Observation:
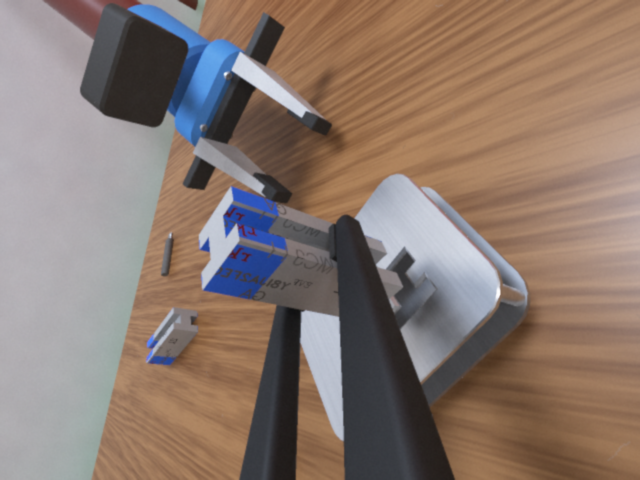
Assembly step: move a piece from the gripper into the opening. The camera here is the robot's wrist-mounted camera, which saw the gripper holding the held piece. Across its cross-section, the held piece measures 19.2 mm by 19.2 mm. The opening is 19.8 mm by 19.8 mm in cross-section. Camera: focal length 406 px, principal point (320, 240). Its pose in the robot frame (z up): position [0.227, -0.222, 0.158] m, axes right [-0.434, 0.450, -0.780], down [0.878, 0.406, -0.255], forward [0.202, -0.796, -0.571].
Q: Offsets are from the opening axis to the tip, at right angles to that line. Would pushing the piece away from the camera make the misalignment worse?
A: Yes
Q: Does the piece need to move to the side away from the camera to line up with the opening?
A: No
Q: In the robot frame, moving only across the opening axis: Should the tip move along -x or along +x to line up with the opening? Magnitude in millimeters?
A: 0 mm
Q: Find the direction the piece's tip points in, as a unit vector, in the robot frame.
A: [0.00, 0.00, -1.00]
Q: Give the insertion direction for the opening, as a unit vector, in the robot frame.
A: [0.00, 0.00, -1.00]
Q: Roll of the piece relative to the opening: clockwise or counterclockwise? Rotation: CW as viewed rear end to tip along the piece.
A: clockwise
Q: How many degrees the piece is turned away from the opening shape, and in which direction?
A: 9° clockwise
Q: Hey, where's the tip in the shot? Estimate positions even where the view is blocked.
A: (372, 281)
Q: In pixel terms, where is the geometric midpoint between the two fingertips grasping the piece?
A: (318, 252)
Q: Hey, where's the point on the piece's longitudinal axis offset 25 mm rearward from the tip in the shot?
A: (312, 264)
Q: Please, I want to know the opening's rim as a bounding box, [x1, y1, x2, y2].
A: [372, 253, 432, 326]
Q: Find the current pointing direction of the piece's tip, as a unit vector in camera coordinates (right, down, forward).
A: [0.78, 0.25, 0.57]
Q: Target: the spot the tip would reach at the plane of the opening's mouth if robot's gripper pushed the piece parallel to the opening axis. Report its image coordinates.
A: (397, 287)
